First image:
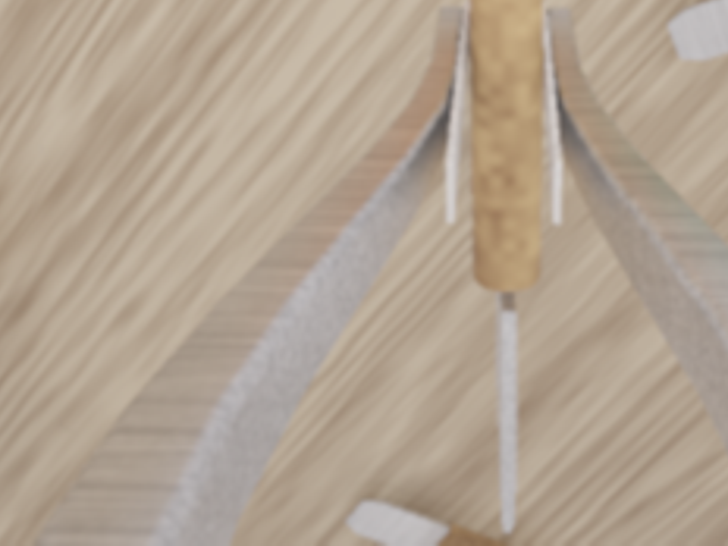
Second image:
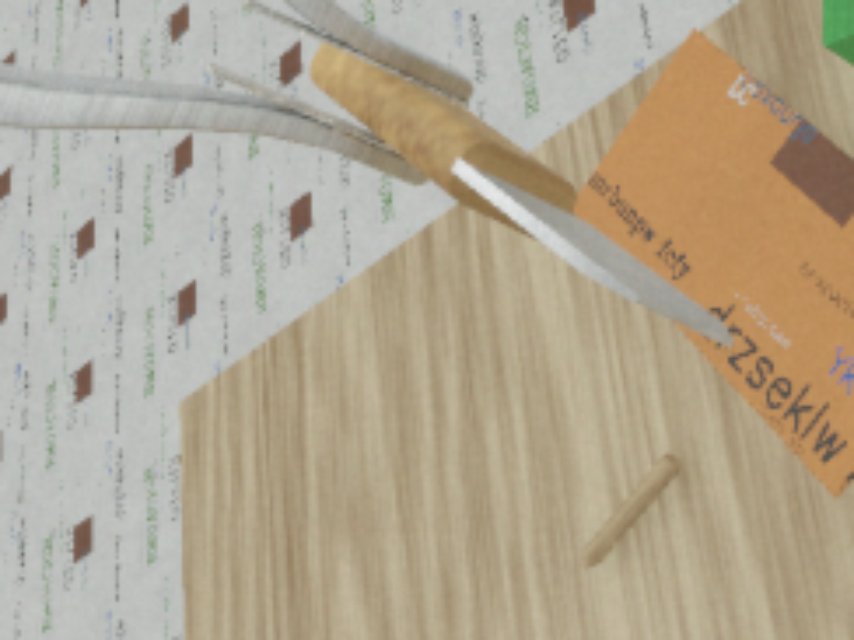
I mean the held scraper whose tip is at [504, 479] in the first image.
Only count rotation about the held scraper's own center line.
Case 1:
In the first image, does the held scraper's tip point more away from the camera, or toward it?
Away

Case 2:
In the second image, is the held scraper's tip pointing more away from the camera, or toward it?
Toward

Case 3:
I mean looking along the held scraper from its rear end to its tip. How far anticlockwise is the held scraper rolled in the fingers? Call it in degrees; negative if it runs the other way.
+3
